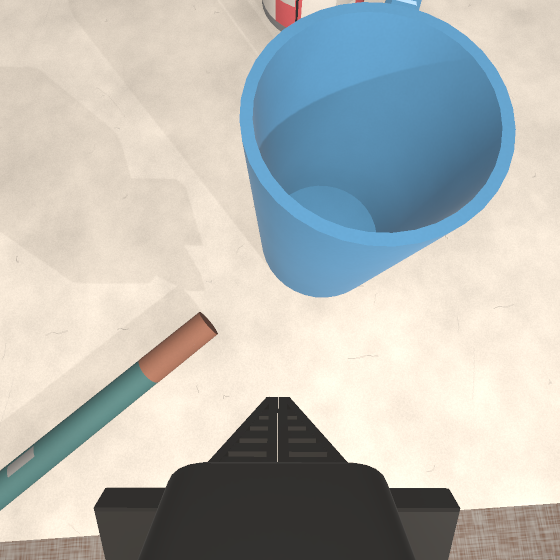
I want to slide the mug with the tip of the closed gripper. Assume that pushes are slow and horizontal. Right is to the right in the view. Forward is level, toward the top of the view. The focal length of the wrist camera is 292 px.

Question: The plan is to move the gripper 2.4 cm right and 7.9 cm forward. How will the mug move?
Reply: It slides along with almost no turn.

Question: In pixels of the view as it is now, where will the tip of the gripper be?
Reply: (328, 223)

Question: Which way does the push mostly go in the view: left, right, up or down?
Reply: up

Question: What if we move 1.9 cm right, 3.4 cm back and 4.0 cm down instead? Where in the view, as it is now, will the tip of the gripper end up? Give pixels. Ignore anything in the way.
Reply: (314, 453)

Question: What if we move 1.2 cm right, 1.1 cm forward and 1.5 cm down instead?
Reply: (302, 371)
